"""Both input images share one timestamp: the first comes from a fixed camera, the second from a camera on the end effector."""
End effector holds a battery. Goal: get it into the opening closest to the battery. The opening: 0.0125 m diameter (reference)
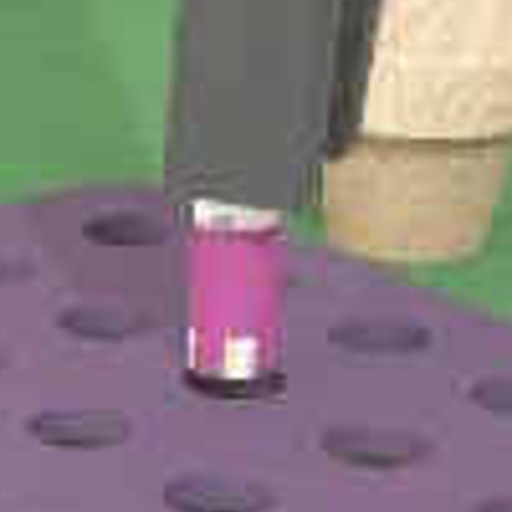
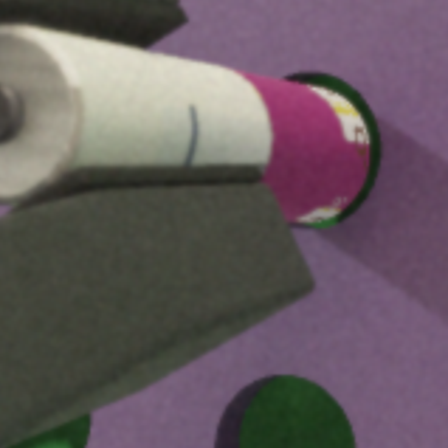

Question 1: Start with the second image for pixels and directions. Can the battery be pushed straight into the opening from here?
Not yet. Move the battery 0.9 mm to the far side. Then slide it straight in.
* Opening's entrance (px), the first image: (233, 380)
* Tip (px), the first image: (232, 363)
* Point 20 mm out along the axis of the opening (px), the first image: (249, 218)
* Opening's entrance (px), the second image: (308, 150)
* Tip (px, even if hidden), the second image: (308, 154)
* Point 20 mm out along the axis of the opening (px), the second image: (184, 143)
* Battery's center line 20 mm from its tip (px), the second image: (191, 139)
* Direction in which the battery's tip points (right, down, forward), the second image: [0.34, 0.04, 0.94]
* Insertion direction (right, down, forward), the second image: [0.37, 0.01, 0.93]
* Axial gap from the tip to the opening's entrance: 1.8 mm
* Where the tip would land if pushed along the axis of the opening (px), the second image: (318, 155)
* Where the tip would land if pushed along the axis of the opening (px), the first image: (230, 377)
